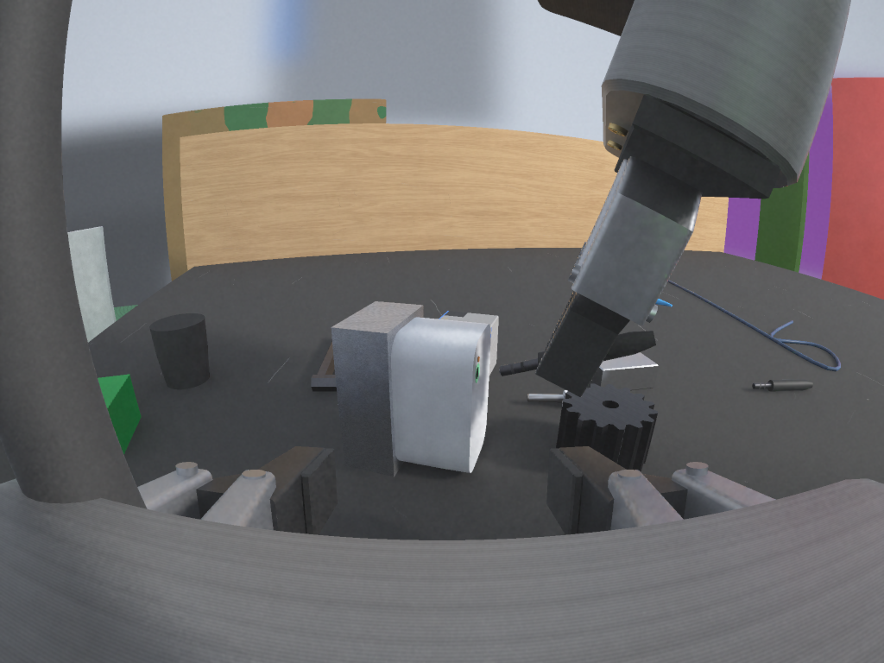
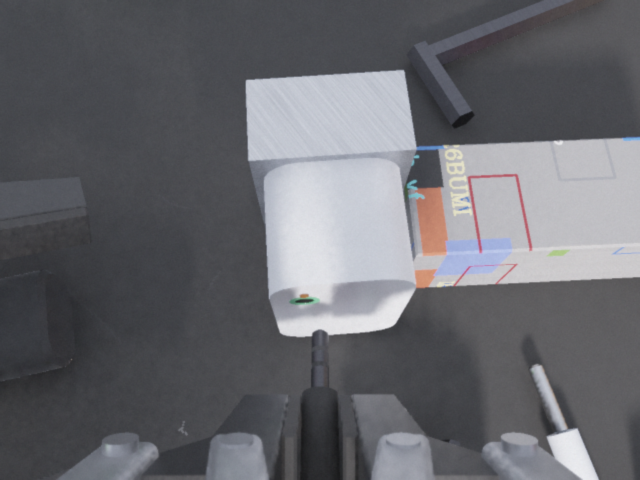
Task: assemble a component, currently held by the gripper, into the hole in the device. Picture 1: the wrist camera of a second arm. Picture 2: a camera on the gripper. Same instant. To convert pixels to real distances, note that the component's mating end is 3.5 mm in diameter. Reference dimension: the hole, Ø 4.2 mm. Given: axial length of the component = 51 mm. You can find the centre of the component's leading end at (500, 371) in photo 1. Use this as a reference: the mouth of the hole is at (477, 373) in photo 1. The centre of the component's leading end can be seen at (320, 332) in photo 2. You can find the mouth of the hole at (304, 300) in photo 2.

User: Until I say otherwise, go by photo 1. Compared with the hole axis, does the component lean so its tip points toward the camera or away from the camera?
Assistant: away
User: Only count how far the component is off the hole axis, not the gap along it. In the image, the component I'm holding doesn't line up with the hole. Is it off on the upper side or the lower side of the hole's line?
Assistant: upper
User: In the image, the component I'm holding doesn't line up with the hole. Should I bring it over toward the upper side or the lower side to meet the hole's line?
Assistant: lower
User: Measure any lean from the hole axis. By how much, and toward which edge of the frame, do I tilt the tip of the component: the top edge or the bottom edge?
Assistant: 16.7° toward the top edge
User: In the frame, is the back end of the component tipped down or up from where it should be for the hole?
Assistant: up
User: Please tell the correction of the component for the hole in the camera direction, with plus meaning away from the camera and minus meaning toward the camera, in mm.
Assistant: -2 mm
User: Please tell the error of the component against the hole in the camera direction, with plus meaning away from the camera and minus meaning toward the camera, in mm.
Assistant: +2 mm
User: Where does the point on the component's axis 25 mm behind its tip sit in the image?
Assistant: (574, 355)
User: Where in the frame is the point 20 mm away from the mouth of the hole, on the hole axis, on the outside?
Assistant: (538, 380)
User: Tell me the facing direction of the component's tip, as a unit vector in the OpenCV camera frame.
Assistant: [-0.88, 0.22, 0.42]
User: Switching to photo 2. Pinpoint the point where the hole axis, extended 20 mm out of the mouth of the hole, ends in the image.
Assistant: (311, 396)
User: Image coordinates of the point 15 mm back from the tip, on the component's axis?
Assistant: (320, 399)
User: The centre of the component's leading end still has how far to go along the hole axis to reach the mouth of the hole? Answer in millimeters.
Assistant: 7 mm
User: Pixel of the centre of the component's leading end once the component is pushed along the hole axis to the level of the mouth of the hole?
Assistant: (317, 299)
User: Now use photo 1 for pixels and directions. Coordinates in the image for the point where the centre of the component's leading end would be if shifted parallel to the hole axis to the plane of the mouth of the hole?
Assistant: (479, 368)
